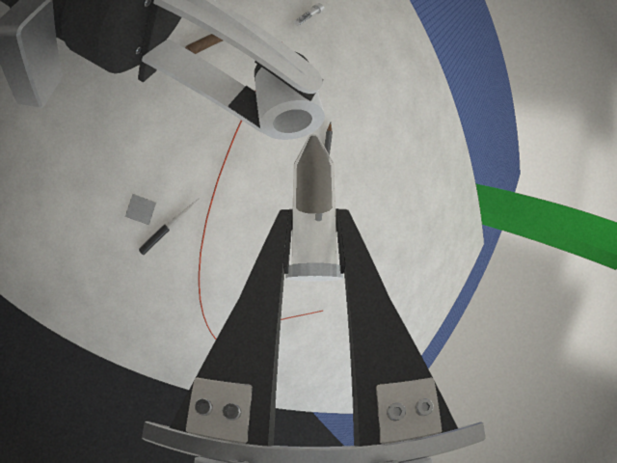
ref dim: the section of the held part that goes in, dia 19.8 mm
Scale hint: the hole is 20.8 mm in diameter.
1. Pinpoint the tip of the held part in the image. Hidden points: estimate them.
(313, 136)
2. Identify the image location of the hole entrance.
(292, 121)
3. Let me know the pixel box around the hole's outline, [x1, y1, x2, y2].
[272, 109, 312, 133]
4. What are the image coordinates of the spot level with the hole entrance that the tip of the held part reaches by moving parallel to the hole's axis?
(310, 123)
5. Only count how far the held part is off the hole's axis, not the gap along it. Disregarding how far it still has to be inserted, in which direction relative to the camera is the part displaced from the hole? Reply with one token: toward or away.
away
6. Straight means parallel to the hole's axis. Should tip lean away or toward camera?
toward
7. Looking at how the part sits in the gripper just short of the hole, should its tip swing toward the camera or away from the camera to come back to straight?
Its tip should swing 5° toward the camera.
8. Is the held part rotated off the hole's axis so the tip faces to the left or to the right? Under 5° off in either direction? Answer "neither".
Right
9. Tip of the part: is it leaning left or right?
Right.
